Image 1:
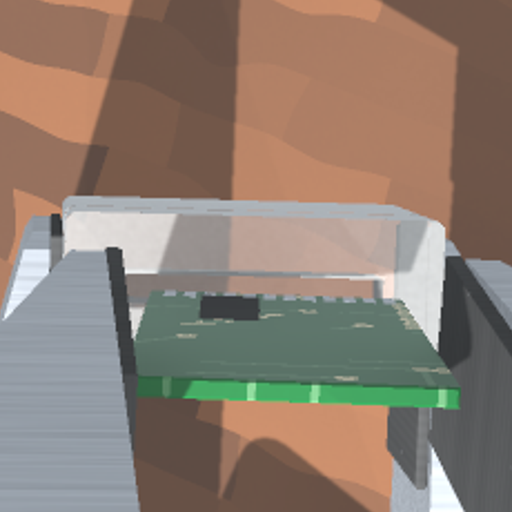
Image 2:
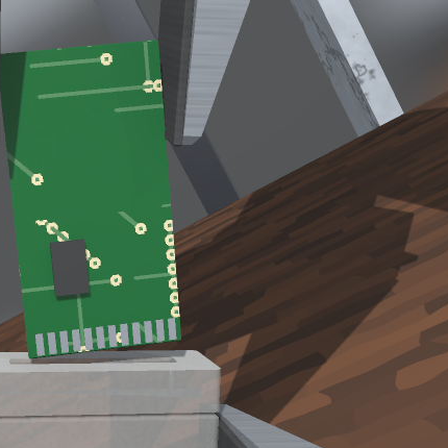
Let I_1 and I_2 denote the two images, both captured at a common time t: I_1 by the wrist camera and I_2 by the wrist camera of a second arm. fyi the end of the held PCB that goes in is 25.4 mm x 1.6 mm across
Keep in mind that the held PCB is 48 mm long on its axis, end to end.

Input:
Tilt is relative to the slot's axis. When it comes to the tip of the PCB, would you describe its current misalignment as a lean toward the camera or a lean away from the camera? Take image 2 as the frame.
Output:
Away
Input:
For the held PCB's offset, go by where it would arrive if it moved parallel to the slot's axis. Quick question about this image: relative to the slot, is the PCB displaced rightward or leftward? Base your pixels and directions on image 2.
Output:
It's displaced rightward.
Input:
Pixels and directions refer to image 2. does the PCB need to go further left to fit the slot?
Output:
yes
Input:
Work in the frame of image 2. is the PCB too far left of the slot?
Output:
no
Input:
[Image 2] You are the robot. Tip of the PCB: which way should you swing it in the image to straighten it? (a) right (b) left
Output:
b
